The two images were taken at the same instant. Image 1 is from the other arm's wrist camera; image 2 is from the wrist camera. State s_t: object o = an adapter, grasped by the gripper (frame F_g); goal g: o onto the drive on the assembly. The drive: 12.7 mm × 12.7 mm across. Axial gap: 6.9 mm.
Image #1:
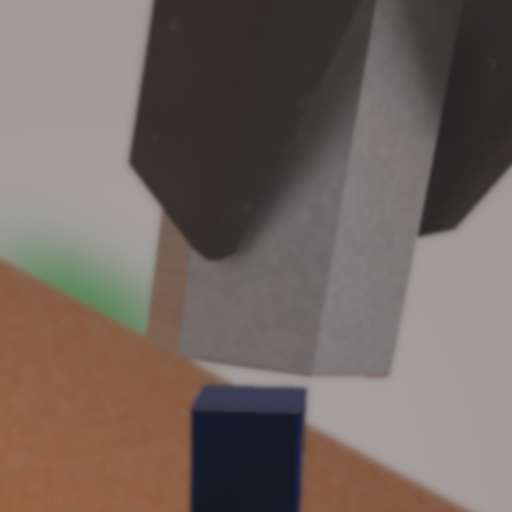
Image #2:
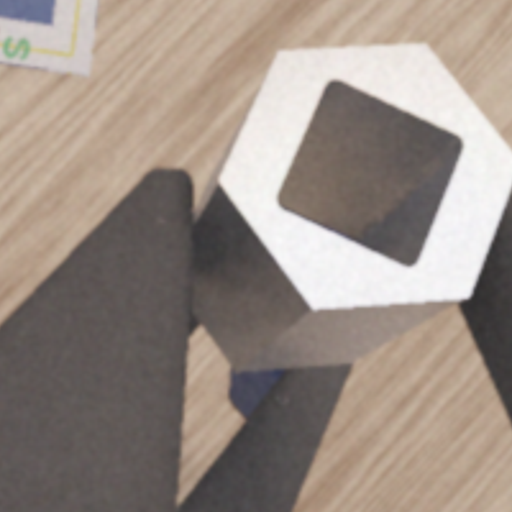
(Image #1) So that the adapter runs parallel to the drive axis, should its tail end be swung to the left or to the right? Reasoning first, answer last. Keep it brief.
Leading end at (262, 359)
20 mm back along its center line: (295, 157)
If it were straight, that would be at (269, 156)
The difference has a component of 25.8 px to the right
At about 10.35 px/mm, that's 25.8 / 10.35 = 2.5 mm
Its tail end leans asin(2.5 / 20) = 7° that way, so its leading end points to the left
Answer: Left
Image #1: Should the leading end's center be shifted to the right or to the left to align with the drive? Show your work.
Leading end at (262, 359), drive at (250, 398)
Gap along the axis ≈ 6.9 mm
Pushed straight on, it lands at (260, 423)
Its miss has a component of 10.8 px to the right
Scale that way ≈ 9.02 px/mm
Offset = 10.8 / 9.02 = 1.2 mm
Answer: Left
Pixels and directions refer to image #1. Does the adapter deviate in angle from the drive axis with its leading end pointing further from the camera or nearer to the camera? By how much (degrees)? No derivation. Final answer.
7° nearer
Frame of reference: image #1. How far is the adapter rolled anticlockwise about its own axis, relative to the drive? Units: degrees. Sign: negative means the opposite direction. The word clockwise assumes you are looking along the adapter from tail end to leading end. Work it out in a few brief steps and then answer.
Across its leading end, its midline runs from (159, 349) to (361, 369)
Matched to the drive, that would run from (157, 345) to (372, 374)
So it's rolled about 24° anticlockwise
Answer: 24
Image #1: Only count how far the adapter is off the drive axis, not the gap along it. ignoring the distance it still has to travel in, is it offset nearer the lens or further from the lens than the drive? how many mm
nearer the lens, 11.3 mm
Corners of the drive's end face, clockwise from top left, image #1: (204, 384), (308, 386), (303, 413), (189, 410)
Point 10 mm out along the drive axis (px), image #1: (253, 312)
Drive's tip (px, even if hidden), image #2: (335, 205)
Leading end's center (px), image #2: (280, 267)
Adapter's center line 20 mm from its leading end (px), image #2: (326, 218)
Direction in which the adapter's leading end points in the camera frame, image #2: [-0.08, 0.28, 0.96]
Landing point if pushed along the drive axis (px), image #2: (277, 281)
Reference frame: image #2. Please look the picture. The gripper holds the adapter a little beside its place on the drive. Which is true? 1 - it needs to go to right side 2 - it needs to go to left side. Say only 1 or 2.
1
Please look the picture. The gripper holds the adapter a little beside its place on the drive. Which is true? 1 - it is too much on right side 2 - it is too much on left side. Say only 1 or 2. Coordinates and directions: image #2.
2
